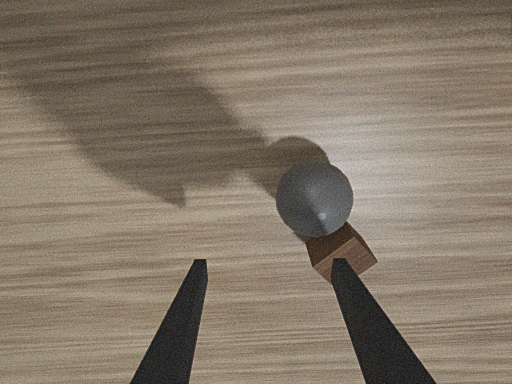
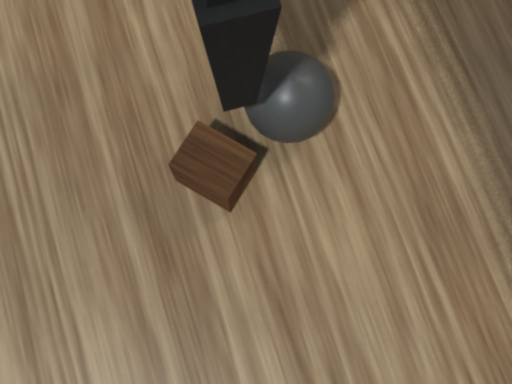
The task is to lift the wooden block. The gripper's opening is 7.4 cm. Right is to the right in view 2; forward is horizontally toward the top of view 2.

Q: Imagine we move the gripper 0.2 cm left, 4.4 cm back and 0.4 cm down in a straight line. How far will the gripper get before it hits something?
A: All the way
